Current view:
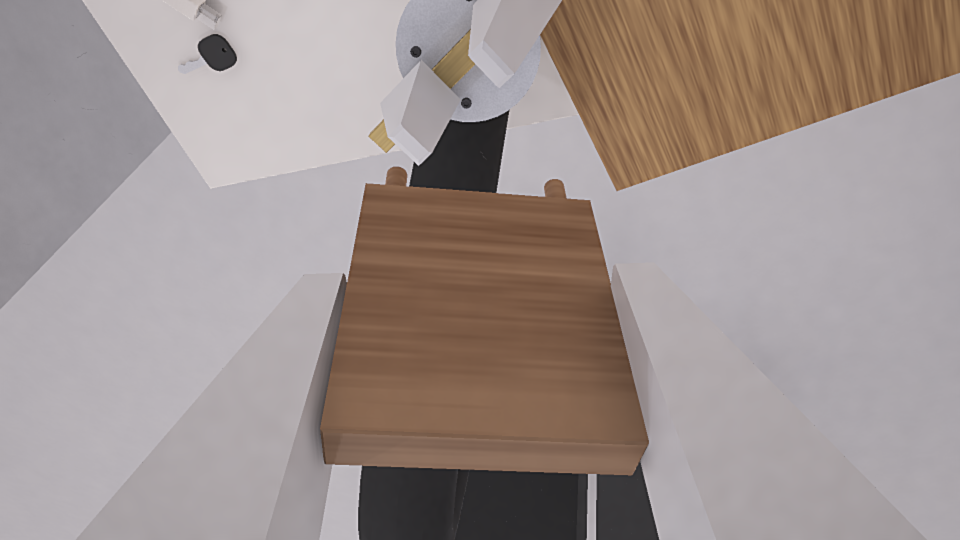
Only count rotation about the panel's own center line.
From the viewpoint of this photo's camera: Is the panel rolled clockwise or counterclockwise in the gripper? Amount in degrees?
clockwise, 8°
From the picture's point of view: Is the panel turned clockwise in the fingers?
yes
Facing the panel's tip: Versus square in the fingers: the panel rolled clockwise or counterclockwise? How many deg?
counterclockwise, 8°
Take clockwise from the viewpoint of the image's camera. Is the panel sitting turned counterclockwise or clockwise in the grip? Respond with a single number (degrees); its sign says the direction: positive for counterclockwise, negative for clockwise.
-8
